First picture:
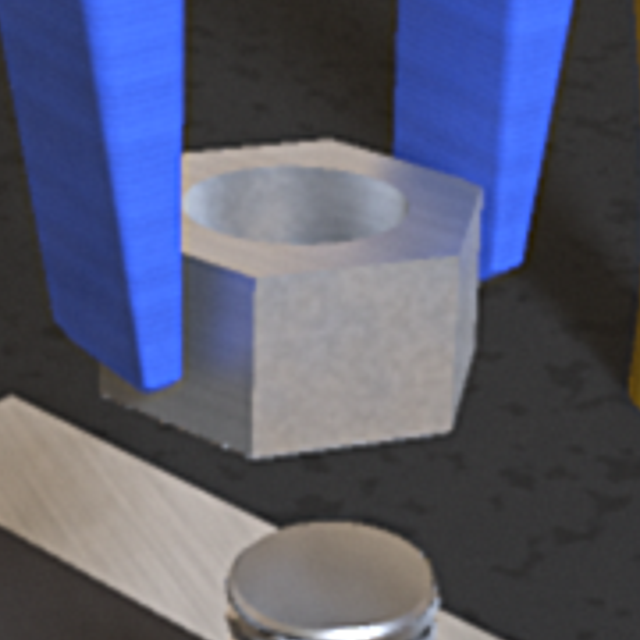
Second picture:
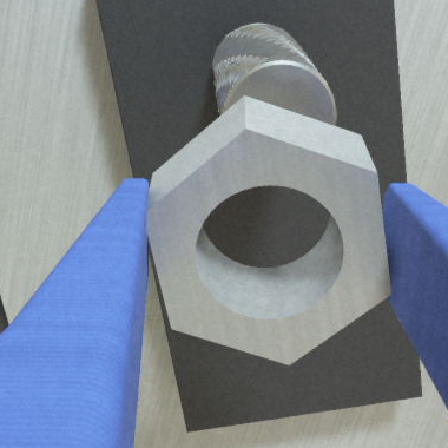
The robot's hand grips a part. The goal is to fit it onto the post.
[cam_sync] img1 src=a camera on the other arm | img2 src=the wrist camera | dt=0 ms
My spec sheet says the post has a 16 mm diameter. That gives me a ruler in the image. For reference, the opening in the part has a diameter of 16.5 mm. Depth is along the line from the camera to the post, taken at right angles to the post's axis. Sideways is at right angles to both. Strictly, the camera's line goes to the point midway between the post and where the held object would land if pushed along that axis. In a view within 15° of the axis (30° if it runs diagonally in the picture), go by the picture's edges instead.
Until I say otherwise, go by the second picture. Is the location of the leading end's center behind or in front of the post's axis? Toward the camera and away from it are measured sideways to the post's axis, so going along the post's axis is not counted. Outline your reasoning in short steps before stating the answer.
The second picture: leading end at [265, 208], post at [279, 118]
The first picture: leading end at [291, 374], post at [332, 574]
Let g be the gap along the axis, d the offset away from the second picture's camera, and s the offset to the right in the second picture
s ≈ -5.5 mm
In the second picture it looks 9.4 mm out along the axis: 0.26 g + 0.96 d + 0.09 s = 9.4
In the first picture it looks 14.7 mm out along the axis: 0.84 g + 0.28 d - 0.47 s = 14.7
Solving: g = 12.1 mm, d = 7.0 mm
So: Behind
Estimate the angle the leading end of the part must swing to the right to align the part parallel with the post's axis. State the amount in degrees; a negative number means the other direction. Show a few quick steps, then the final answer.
Leading end at [265, 208]
10 mm back along its center line: [267, 241]
If it were straight, that would be at [273, 238]
The difference has a component of 6.2 px to the left
At about 8.72 px/mm, that's 6.2 / 8.72 = 0.7 mm
Its rear end leans asin(0.7 / 10) = 4° that way, so its leading end points to the right
So: -4
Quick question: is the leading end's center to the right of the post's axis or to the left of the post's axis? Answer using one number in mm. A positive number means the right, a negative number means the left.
-5.5
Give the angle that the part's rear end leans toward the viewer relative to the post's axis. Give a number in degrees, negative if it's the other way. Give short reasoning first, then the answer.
Leading end at [265, 208]
10 mm back along its center line: [267, 241]
If it were straight, that would be at [273, 238]
The difference has a component of 1.6 px away from the viewer
At about 8.01 px/mm, that's 1.6 / 8.01 = 0.2 mm
Its rear end leans asin(0.2 / 10) = 1° that way, so its leading end points toward the viewer
So: -1
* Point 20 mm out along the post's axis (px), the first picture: [334, 333]
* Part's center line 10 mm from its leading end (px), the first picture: [294, 249]
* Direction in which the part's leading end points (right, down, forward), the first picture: [-0.01, 0.94, 0.34]
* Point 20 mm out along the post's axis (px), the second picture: [298, 161]
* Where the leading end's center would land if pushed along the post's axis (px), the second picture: [257, 179]
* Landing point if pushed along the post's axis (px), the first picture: [291, 513]
